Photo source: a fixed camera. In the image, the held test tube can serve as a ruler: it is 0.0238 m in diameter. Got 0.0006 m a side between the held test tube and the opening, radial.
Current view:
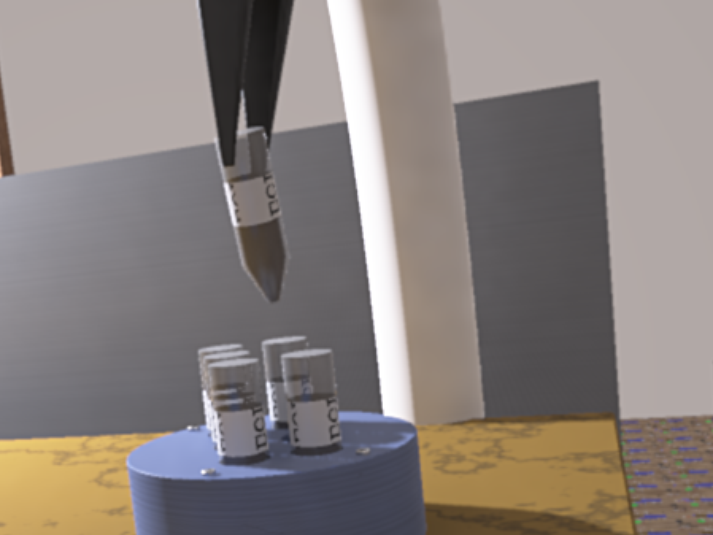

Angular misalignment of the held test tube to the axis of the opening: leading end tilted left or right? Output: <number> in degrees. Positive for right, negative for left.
5

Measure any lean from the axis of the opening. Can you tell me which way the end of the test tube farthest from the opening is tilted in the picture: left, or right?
Left

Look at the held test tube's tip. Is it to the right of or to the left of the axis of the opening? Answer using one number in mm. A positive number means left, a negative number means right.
7.5

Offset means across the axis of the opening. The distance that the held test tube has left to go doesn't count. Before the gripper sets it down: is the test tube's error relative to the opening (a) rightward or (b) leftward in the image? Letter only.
b

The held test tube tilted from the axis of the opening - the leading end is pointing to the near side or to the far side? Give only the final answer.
far side

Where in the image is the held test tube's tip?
(274, 302)

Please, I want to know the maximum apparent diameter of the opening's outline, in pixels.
49

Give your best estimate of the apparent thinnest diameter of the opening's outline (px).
10

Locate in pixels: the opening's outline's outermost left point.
(280, 438)

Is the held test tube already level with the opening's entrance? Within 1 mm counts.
no

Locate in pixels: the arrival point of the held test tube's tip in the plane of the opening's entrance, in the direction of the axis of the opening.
(289, 438)
